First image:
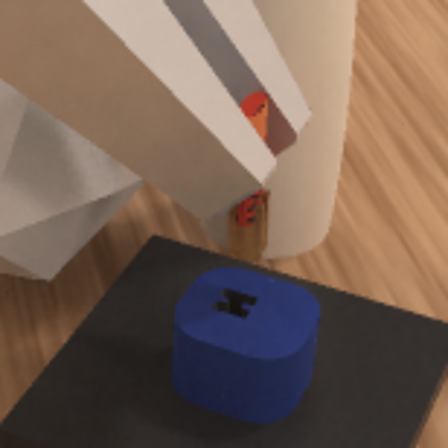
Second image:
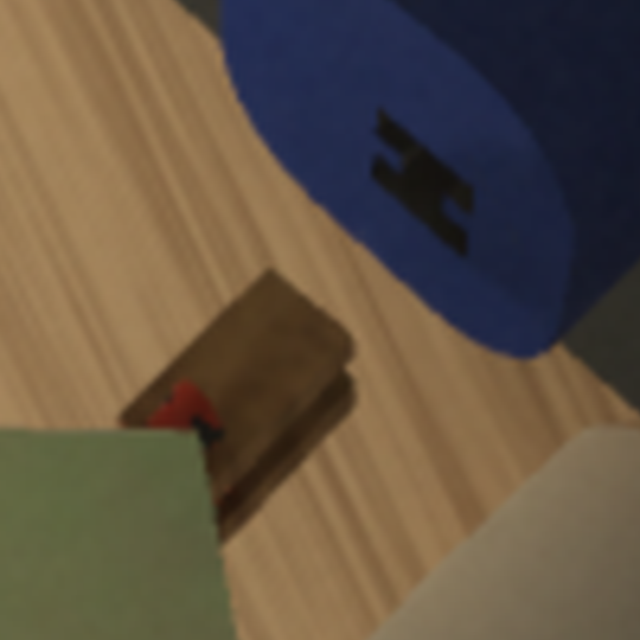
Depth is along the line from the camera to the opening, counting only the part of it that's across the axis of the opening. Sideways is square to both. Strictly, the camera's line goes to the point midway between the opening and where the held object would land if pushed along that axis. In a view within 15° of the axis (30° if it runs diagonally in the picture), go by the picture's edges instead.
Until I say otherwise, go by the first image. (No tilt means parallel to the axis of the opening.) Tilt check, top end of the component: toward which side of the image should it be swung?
Right
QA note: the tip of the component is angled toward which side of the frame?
Right
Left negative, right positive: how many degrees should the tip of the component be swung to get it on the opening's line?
-2.5°
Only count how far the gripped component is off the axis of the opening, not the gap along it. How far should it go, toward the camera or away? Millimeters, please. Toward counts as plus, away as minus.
+4 mm
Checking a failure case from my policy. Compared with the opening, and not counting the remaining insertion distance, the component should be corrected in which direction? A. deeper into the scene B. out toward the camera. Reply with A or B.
B
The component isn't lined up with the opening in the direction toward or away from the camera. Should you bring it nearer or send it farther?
Nearer
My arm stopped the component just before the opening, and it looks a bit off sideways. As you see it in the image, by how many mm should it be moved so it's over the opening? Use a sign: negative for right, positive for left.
+1 mm
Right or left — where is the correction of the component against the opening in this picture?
Left
